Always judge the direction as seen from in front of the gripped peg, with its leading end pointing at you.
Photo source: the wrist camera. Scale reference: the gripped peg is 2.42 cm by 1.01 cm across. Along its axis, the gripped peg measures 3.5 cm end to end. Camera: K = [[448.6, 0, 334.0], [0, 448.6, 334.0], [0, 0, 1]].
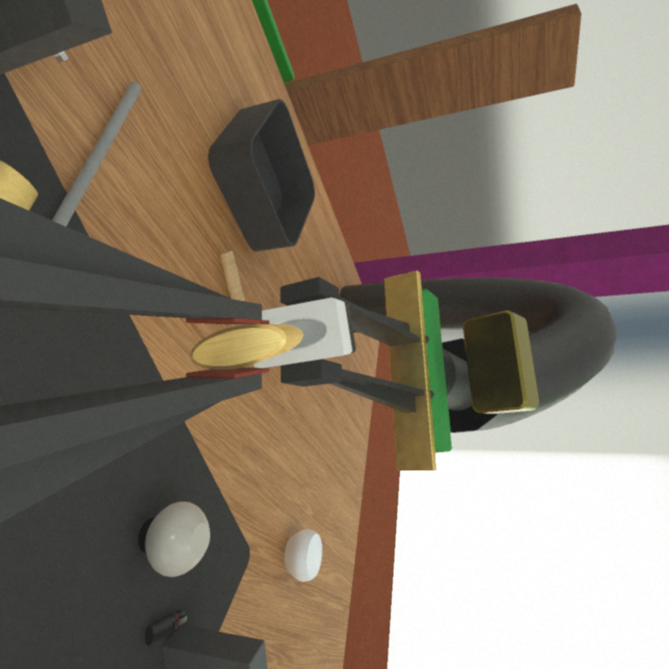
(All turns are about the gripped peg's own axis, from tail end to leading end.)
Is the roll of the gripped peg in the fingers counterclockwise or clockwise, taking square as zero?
clockwise
